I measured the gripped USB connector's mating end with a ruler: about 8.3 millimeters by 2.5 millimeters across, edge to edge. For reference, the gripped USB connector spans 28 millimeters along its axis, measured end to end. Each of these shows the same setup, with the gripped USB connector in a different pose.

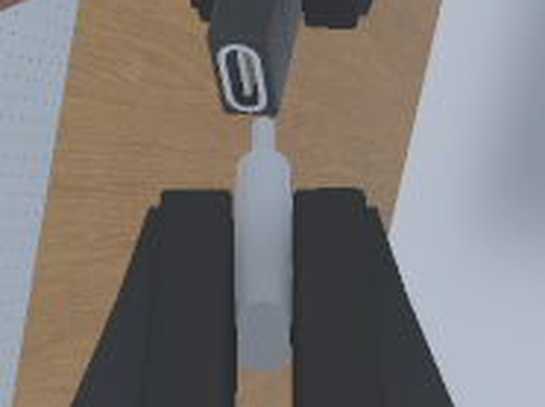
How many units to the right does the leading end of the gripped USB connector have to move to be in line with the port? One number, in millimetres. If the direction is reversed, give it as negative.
-4

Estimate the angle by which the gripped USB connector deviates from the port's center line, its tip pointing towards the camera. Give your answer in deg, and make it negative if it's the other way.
-15
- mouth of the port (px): [242, 79]
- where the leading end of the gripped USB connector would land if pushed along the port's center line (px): [274, 101]

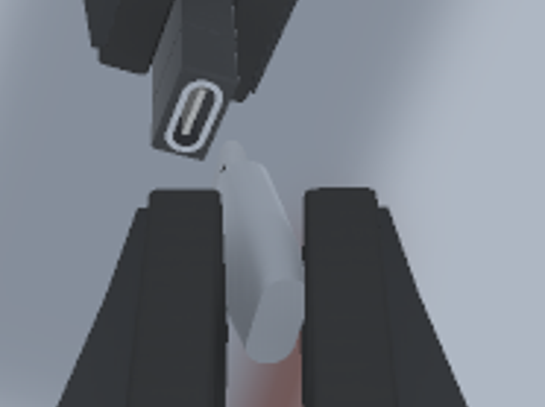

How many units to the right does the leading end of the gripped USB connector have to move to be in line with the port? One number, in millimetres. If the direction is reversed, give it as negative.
-3

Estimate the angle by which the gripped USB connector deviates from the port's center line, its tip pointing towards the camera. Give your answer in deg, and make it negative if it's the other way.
-13
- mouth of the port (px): [193, 117]
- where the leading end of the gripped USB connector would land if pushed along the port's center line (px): [222, 127]
